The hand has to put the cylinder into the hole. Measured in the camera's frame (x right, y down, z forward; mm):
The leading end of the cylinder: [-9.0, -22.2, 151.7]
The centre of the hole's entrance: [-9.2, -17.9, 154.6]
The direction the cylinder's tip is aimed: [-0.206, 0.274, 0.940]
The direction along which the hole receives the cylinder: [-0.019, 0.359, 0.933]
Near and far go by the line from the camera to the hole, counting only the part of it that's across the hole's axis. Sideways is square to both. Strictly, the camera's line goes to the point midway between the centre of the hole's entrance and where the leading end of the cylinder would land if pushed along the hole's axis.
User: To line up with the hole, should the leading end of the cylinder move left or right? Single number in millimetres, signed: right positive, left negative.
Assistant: 0

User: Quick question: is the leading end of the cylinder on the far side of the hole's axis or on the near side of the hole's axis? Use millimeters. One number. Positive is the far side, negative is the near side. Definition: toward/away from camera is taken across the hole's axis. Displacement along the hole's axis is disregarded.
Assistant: 3

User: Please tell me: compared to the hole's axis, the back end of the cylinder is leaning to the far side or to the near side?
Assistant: Near side

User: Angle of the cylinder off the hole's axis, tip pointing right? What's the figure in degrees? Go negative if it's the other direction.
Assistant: -10
